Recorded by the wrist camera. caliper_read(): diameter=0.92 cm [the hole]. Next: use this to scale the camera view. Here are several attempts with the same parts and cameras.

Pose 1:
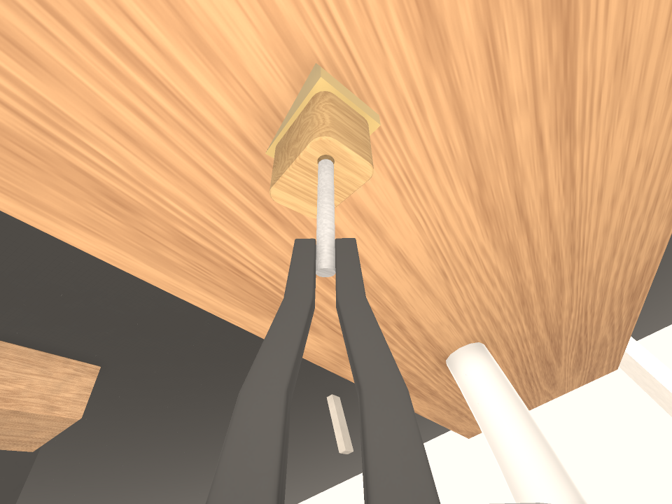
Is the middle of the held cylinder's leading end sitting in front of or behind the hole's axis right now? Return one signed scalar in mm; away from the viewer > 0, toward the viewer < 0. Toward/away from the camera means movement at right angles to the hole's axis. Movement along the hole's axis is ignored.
0.0
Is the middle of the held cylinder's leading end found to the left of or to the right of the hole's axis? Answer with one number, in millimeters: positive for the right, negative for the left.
0.0

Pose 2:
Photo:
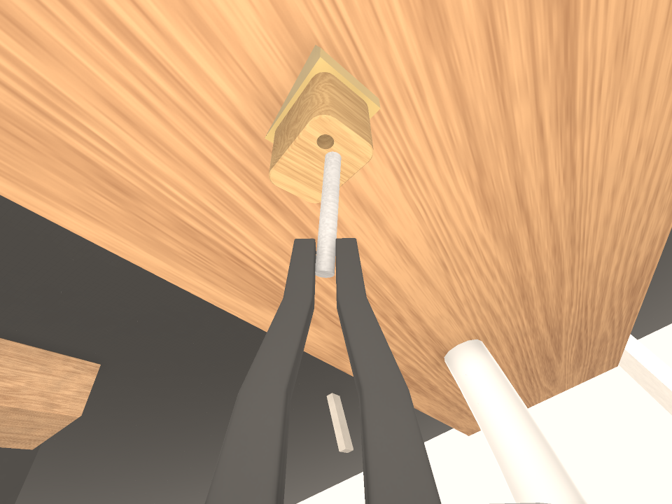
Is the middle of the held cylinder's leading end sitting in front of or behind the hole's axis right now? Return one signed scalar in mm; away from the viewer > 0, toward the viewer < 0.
0.5
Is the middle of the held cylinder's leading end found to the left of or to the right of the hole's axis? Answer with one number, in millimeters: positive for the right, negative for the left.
4.0

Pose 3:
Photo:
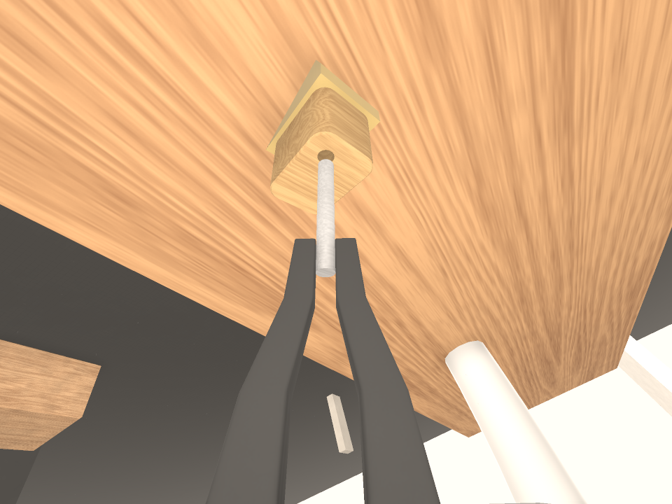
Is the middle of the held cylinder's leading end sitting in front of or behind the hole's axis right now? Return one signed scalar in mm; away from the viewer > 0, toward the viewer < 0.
0.0
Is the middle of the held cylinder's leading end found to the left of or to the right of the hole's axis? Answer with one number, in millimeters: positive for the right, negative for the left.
0.0

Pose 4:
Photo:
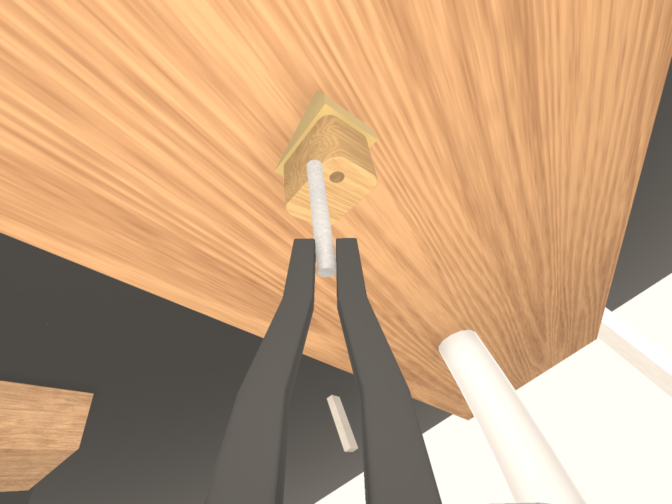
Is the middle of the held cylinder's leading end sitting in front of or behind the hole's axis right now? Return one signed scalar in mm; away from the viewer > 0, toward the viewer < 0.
-21.1
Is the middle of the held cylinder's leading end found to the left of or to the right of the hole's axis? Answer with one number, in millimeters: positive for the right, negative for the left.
-11.7

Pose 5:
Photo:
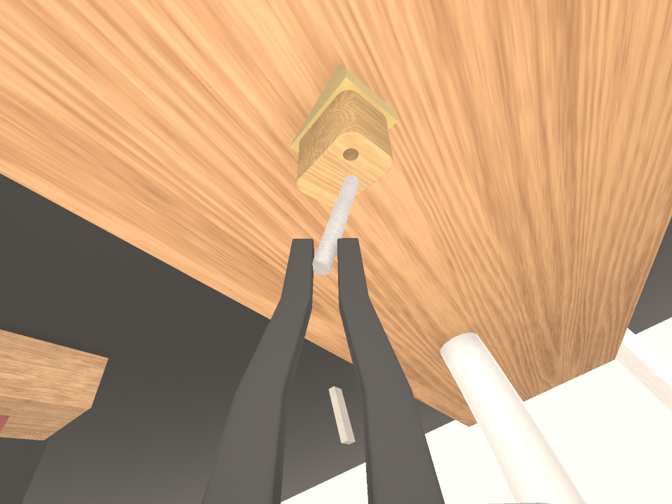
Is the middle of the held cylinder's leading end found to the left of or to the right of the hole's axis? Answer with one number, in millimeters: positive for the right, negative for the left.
-0.3

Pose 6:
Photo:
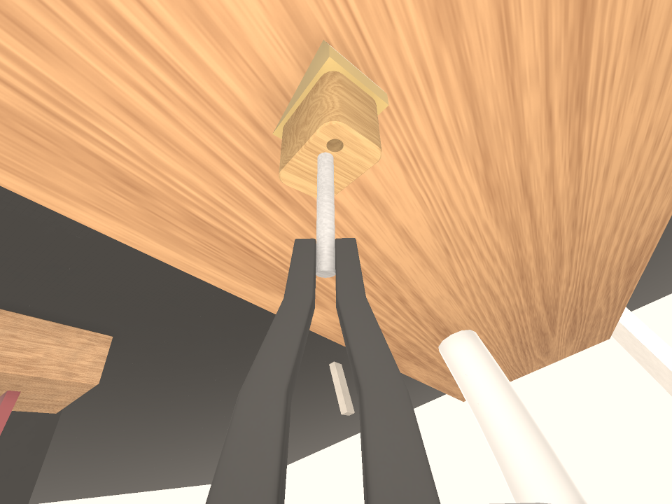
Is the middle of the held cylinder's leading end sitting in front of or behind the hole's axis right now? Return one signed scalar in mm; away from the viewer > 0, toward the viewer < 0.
-3.0
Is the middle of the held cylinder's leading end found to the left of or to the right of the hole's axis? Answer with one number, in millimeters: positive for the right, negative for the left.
-5.0
